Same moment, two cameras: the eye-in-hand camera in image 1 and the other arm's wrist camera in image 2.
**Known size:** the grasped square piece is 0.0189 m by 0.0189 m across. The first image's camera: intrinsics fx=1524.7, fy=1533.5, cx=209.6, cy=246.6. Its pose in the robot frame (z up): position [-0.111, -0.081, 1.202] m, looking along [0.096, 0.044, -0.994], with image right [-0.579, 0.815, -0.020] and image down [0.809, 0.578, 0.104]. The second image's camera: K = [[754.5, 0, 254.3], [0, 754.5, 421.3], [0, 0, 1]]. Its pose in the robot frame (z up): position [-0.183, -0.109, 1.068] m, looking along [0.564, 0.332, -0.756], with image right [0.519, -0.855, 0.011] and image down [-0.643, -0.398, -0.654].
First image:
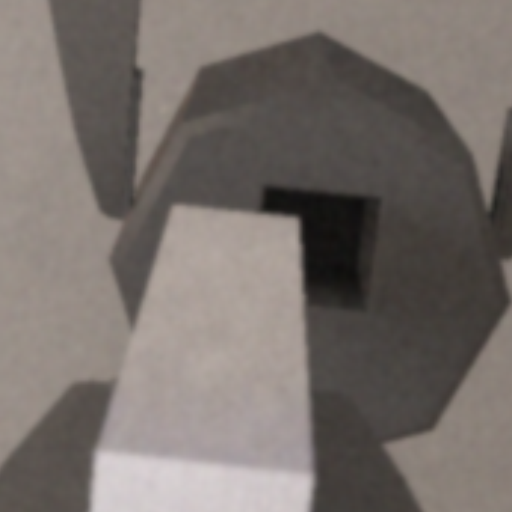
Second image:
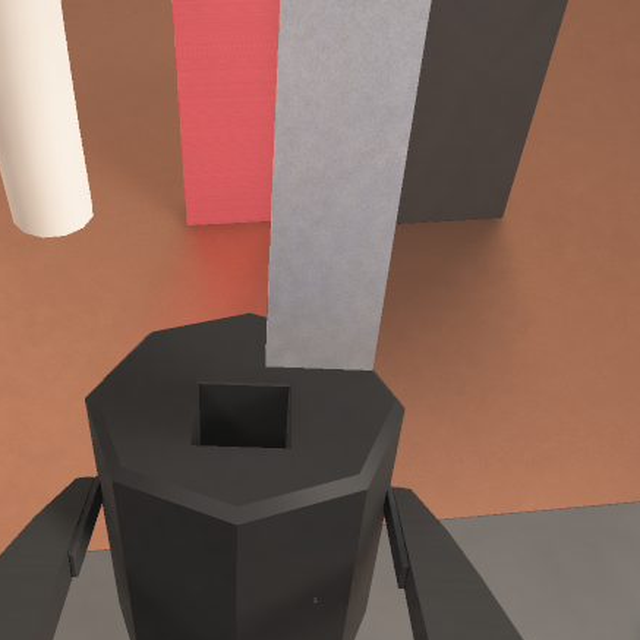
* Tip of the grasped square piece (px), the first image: [229, 272]
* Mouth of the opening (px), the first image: [316, 250]
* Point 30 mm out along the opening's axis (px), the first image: [322, 301]
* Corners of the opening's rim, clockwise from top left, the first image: [264, 186], [382, 199], [367, 312], [251, 300]
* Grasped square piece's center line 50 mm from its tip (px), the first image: [216, 379]
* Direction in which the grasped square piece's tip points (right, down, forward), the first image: [0.04, -0.24, 0.97]
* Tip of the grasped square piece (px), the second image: [317, 337]
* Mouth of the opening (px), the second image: [241, 413]
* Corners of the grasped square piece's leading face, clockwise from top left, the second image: [267, 308], [364, 311], [372, 370], [265, 366]
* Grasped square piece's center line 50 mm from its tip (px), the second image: [344, 47]
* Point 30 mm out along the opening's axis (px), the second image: [242, 283]
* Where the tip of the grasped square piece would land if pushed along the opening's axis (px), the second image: [310, 414]
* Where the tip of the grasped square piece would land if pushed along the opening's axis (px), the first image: [231, 242]
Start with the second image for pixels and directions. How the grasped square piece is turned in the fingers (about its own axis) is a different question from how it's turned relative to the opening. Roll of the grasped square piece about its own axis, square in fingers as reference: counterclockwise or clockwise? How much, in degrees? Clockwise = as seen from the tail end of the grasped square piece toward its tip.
Clockwise, 4°
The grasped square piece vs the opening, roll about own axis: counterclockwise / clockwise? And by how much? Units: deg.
0°
